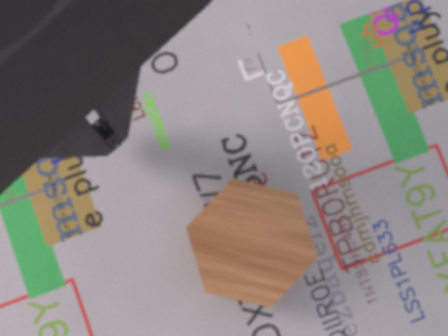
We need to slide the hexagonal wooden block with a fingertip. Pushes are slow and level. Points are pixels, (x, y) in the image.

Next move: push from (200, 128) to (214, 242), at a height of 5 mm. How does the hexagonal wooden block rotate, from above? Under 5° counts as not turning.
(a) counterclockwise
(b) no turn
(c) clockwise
a
